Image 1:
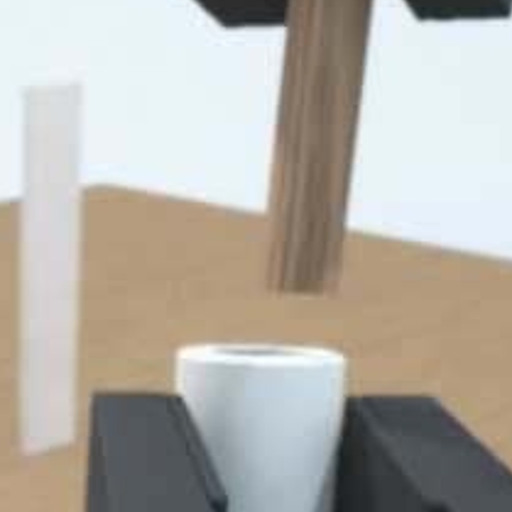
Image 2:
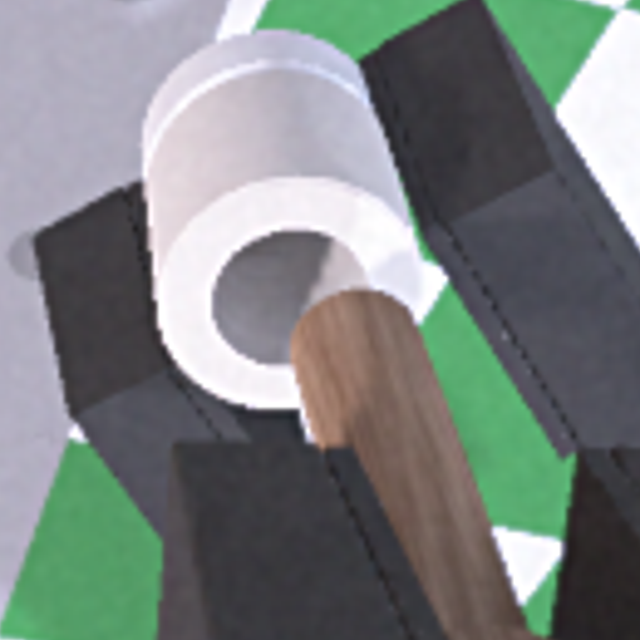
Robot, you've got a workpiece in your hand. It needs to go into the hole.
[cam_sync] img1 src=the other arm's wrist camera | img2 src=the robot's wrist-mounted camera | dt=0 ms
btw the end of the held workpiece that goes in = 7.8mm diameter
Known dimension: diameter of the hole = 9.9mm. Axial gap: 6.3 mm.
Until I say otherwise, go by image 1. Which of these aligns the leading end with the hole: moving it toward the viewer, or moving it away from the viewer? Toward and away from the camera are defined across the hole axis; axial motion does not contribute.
away
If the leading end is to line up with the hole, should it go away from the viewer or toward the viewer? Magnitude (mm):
0.8 mm away
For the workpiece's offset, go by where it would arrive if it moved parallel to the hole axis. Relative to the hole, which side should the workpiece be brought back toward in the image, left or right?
Left
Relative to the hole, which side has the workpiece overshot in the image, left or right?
Right
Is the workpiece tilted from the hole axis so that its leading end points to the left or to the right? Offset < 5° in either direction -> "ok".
ok
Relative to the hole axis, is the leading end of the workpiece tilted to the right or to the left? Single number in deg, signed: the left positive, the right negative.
+3
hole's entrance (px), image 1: (260, 352)
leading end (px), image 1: (296, 292)
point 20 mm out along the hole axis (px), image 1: (272, 151)
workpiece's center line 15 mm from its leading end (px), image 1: (315, 137)
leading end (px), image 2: (354, 345)
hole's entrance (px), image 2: (289, 299)
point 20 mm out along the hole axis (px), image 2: (321, 471)
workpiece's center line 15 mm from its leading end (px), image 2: (396, 476)
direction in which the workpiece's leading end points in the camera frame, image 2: [0.02, -0.59, 0.81]
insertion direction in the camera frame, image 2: [0.07, -0.60, 0.80]
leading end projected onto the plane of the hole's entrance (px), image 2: (343, 295)
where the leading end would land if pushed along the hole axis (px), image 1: (292, 354)
